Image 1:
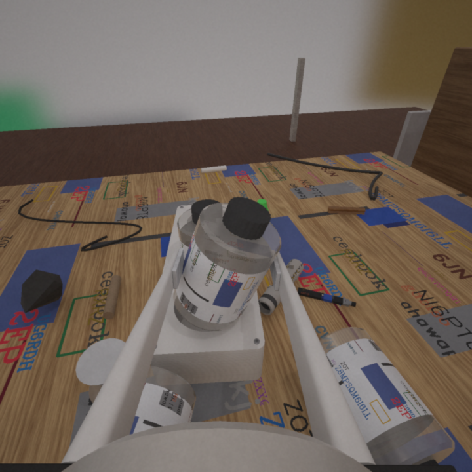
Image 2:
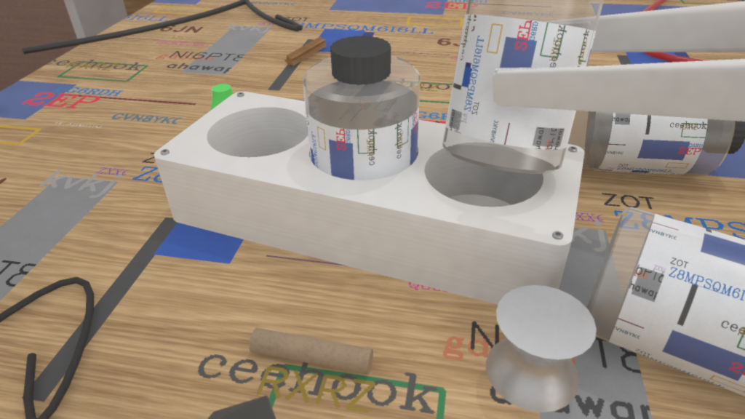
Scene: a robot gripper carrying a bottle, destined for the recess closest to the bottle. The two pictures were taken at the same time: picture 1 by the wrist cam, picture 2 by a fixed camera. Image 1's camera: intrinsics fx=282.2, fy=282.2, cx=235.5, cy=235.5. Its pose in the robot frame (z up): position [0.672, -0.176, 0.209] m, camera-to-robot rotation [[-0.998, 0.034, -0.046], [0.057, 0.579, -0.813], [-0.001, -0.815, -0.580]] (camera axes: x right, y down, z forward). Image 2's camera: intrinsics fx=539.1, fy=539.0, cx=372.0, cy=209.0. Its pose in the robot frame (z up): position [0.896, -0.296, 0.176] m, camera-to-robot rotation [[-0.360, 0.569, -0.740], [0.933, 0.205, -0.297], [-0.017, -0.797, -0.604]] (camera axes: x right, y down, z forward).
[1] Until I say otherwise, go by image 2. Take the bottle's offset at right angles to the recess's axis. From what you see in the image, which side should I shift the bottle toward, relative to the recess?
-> The left
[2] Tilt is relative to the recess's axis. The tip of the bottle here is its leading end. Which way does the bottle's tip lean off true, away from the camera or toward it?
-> Toward
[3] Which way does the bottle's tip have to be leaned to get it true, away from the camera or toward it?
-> Away
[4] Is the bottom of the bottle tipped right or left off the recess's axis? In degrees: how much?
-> 4 degrees left
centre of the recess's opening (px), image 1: [208, 302]
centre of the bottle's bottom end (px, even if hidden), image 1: [208, 301]
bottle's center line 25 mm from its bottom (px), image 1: [218, 278]
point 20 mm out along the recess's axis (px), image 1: [207, 283]
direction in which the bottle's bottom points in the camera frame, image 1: [-0.35, 0.76, 0.55]
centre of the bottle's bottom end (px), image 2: [500, 158]
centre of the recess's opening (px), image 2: [483, 171]
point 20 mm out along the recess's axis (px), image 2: [487, 133]
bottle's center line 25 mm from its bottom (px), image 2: [512, 102]
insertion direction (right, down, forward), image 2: [0.02, 0.80, 0.60]
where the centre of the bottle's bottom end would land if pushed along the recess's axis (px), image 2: [497, 174]
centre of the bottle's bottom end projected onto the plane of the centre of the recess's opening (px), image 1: [208, 309]
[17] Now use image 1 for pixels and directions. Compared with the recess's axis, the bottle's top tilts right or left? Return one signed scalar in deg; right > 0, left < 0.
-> 20
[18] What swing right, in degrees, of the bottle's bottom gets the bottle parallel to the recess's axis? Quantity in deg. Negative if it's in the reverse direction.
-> 20
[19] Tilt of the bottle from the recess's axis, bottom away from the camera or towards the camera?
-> away
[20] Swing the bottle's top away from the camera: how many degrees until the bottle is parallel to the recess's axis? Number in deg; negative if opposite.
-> 3
